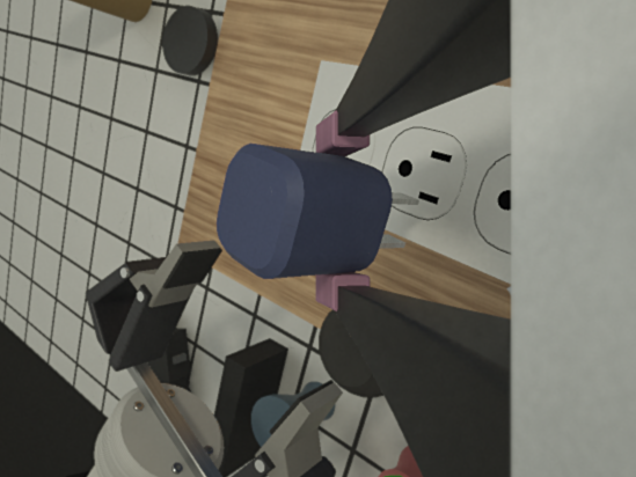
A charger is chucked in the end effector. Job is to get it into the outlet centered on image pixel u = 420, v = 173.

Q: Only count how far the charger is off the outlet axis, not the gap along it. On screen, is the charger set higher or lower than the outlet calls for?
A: lower
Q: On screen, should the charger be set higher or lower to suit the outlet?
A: higher
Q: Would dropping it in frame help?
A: No
